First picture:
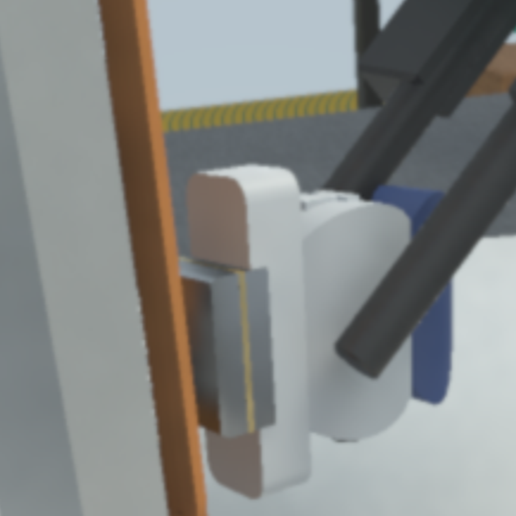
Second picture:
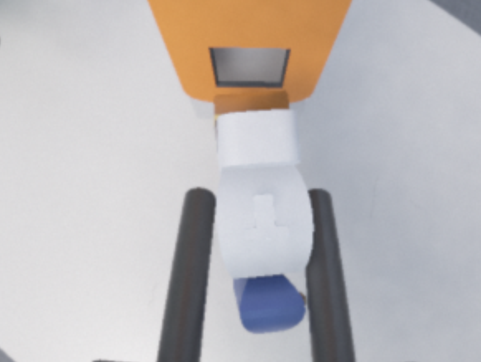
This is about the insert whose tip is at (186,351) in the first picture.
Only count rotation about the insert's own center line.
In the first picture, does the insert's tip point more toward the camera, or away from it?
toward
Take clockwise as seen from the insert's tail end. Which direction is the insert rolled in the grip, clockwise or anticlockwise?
clockwise
